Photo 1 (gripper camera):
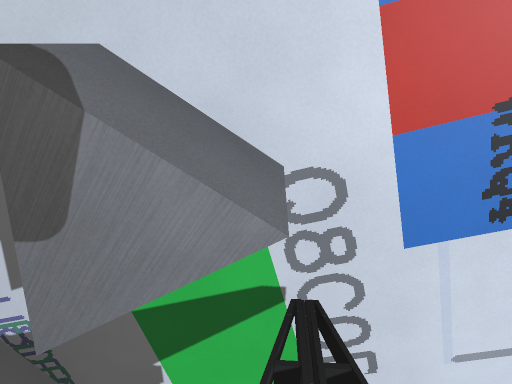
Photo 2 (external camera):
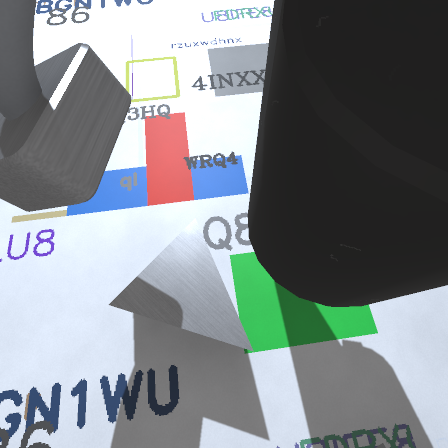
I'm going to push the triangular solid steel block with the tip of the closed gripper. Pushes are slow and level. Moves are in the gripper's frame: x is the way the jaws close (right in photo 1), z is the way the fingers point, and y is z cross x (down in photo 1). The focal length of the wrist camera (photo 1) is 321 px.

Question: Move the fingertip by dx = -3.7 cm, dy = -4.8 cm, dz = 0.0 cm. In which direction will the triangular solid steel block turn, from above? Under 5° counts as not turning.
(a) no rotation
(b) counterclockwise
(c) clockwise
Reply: b
